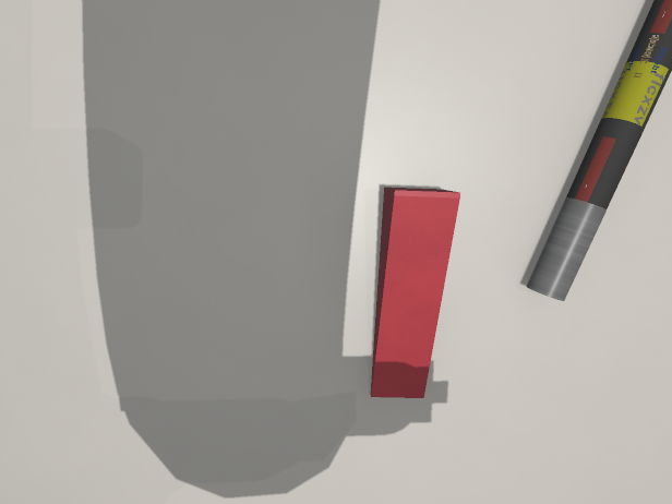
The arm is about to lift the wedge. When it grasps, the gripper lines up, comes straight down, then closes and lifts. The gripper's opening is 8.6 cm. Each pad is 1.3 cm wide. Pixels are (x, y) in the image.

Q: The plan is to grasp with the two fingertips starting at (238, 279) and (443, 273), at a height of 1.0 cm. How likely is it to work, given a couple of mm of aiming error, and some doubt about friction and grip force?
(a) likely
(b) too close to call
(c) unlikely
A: b
